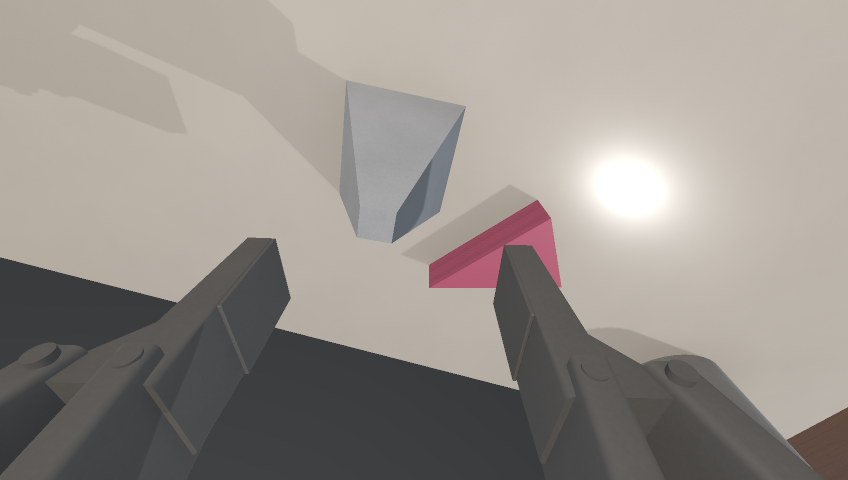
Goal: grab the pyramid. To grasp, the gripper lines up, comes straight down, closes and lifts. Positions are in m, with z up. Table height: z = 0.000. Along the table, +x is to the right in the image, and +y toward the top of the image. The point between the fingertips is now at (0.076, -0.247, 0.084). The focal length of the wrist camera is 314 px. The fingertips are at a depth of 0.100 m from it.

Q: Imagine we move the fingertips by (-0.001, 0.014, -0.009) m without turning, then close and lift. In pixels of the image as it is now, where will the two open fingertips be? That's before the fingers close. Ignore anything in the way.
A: (279, 218) and (493, 223)

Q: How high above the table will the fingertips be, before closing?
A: 0.075 m

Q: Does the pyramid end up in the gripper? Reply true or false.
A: true

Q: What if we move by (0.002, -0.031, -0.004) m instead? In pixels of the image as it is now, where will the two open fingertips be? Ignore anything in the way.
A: (312, 330) and (491, 334)

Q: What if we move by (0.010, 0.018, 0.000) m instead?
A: (304, 218) and (541, 225)

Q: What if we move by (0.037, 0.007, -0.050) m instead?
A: (408, 190) and (562, 194)

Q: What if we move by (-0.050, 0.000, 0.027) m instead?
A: (36, 333) and (313, 341)
